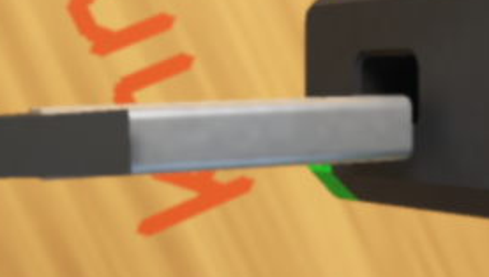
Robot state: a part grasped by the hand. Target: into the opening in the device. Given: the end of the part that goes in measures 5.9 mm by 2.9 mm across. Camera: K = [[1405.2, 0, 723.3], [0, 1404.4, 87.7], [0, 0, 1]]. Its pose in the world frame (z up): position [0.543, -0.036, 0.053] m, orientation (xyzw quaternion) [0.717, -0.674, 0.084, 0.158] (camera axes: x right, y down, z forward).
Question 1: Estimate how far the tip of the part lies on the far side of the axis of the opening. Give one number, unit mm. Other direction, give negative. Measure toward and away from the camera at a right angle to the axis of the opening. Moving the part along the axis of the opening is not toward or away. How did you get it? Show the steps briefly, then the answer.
Tip at (392, 126), opening at (384, 90)
Gap along the axis ≈ 0.6 mm
Pushed straight in, it lands at (404, 126)
Its miss has a component of 19.5 px to the near side
Scale that way ≈ 9.88 px/mm
Offset = 19.5 / 9.88 = 2.0 mm
So: -2.0
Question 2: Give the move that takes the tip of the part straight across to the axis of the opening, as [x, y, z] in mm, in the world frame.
[1.4, 0.8, -2.0]
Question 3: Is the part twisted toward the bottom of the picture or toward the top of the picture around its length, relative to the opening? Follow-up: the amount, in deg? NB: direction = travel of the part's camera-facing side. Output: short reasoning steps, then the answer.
Across its tip, its midline runs from (391, 95) to (393, 157)
Matched to the opening, that would run from (391, 95) to (393, 157)
So it's rolled about 0°
So: 0 deg
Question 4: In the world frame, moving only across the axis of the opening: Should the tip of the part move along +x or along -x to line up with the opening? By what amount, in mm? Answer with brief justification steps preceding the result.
Move toward the bottom of the picture ≈ -1.7 mm, along [-0.99, -0.05, 0.13]
Move to the far side ≈ 2.0 mm, along [-0.14, 0.35, -0.93]
x: -1.7 × -0.99 + 2.0 × -0.14 = 1.4 mm
So: 1.4 mm +x
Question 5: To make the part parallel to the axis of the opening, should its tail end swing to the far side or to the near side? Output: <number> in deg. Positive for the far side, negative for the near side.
-9
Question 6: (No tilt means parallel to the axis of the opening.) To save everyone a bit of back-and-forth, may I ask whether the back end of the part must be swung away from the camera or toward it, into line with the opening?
Toward
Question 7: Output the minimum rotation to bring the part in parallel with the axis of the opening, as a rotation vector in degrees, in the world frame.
[9, 1, -3]
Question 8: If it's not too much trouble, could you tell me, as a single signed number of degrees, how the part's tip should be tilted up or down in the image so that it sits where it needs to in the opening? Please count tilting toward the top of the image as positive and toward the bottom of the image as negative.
-2°
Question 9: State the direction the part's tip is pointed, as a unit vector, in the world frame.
[0.05, -0.98, -0.21]
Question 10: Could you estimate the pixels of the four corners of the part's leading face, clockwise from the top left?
(372, 95), (411, 95), (414, 159), (374, 155)
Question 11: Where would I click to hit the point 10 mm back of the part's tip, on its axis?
(167, 137)
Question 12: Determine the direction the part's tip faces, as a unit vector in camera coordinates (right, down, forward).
[0.85, -0.03, 0.52]
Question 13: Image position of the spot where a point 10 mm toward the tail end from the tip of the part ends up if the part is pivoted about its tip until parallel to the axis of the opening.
(177, 130)
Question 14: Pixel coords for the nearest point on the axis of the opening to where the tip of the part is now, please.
(372, 90)
